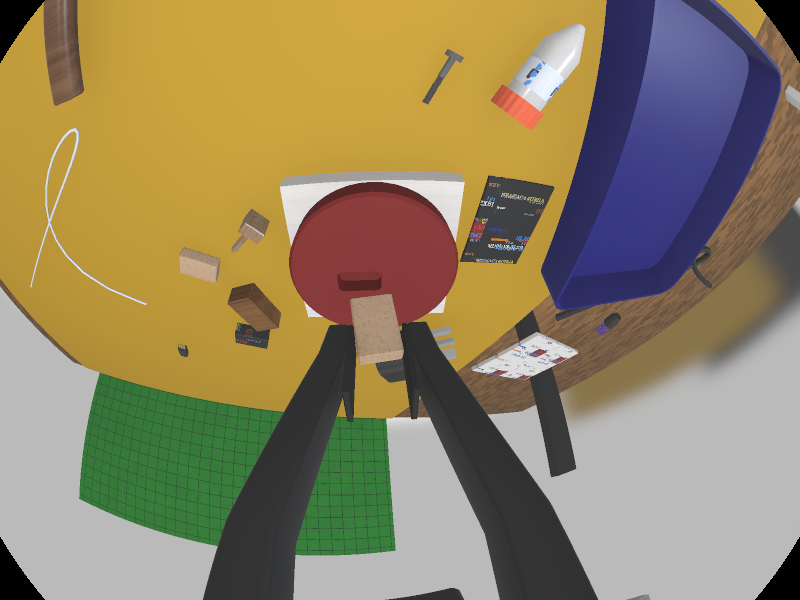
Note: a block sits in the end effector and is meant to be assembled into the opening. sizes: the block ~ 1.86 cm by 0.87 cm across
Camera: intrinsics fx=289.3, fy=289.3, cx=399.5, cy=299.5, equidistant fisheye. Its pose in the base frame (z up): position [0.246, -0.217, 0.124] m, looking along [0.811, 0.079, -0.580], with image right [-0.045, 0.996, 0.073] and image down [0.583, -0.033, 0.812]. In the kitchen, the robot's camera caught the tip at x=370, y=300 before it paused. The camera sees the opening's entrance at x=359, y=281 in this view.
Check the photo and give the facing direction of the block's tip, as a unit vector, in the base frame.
[-0.05, -0.13, -0.99]
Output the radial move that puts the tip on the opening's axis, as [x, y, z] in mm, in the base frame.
[2.7, -5.7, 0.6]
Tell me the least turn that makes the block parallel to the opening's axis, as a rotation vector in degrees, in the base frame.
[7, -14, 1]
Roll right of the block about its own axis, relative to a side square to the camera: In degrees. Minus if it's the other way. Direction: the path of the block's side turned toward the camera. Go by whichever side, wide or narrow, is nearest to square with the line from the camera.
4
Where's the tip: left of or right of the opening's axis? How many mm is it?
Right, 5.5 mm
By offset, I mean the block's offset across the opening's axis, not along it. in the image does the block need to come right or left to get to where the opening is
left
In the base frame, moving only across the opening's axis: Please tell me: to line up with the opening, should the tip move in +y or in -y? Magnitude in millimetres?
-y, 5.7 mm
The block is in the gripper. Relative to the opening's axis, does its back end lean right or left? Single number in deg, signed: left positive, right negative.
-8
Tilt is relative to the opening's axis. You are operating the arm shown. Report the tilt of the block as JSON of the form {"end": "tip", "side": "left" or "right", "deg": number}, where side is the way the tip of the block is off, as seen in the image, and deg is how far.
{"end": "tip", "side": "left", "deg": 8}
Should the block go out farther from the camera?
Yes
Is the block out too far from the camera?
No
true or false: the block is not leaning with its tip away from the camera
true
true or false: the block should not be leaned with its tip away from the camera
false
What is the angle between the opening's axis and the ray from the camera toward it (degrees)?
39°
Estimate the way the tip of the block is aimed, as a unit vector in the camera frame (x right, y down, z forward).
[-0.20, -0.83, 0.53]
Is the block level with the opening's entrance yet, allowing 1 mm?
No
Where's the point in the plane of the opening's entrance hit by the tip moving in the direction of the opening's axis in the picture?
x=370, y=276
